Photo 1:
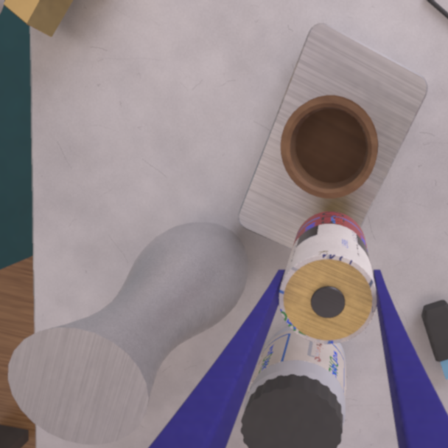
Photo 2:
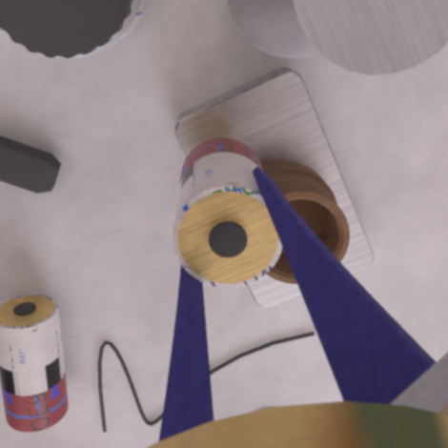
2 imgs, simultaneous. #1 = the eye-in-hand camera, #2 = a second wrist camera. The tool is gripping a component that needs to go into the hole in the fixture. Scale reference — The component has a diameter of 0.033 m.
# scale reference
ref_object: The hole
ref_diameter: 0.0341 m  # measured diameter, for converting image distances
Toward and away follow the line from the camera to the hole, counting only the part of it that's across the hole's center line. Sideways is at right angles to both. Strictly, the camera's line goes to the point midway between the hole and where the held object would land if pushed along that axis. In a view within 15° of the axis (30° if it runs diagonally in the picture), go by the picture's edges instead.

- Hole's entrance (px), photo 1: (328, 149)
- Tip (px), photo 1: (330, 246)
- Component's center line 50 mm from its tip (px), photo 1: (328, 288)
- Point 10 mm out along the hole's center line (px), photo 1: (327, 150)
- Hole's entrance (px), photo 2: (299, 238)
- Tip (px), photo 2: (221, 177)
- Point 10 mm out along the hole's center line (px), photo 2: (304, 249)
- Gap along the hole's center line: 0.8 mm
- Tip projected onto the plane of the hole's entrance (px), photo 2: (221, 176)
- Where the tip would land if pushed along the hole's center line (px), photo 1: (330, 245)
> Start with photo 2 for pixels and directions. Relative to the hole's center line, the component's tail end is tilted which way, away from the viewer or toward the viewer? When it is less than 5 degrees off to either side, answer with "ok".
ok
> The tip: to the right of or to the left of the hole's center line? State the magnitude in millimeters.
Left, 20.2 mm
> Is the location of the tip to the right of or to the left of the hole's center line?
Left
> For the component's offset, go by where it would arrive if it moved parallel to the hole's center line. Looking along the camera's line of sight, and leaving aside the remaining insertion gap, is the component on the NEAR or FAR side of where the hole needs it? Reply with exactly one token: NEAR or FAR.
NEAR
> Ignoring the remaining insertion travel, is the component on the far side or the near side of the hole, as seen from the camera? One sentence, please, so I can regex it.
It is on the near side.
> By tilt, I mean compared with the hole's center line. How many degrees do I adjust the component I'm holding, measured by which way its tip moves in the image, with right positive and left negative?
-2°
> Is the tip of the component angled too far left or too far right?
Too far right
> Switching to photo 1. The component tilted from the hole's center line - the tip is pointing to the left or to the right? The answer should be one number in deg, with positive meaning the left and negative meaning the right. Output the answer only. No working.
1
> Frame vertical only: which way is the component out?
Toward the bottom
